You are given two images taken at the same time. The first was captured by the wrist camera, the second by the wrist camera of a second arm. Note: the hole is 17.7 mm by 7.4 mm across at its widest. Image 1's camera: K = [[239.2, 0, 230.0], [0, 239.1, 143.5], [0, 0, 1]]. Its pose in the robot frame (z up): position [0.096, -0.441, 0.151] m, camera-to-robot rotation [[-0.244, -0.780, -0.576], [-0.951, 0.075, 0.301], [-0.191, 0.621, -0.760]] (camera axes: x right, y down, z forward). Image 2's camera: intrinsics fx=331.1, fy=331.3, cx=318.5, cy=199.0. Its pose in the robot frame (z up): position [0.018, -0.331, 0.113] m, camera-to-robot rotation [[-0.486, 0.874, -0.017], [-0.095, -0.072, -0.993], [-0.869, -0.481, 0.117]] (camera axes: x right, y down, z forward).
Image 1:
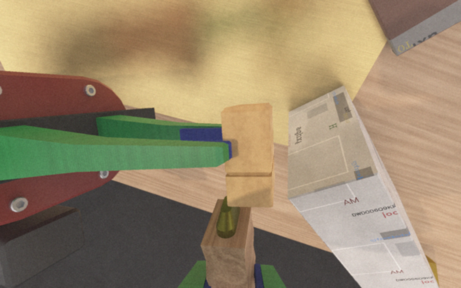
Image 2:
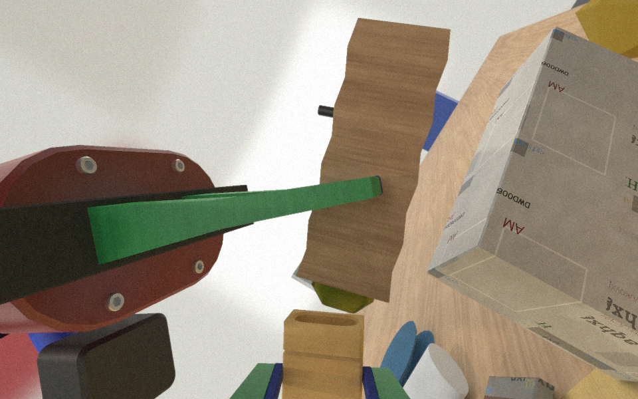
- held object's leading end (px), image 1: (227, 203)
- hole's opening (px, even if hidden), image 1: (254, 190)
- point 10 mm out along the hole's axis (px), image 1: (255, 222)
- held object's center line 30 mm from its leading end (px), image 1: (234, 271)
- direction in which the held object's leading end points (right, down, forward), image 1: [-0.08, -0.92, -0.38]
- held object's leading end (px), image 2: (338, 307)
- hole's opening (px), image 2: (325, 318)
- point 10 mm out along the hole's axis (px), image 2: (326, 283)
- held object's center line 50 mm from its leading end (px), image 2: (384, 111)
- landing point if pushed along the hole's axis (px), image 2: (337, 332)
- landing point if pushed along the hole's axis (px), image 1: (226, 184)
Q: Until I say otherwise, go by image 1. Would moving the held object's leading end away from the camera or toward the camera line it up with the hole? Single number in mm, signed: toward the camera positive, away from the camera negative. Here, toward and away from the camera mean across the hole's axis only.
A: 6.4
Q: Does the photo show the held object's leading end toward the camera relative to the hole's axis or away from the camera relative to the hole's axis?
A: away
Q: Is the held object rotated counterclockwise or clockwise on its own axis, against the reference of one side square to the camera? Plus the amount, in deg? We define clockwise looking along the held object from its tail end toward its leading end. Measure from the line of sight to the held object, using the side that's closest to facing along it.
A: counterclockwise, 14°
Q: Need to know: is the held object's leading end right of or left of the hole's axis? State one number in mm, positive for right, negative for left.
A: -8.2
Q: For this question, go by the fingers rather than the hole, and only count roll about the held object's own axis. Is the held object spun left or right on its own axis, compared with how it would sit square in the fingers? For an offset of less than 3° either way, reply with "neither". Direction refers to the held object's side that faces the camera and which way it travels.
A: left
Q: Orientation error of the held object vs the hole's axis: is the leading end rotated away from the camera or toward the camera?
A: toward
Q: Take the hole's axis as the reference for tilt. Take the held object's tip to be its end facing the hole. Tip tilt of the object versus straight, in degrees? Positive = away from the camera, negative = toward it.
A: -12°
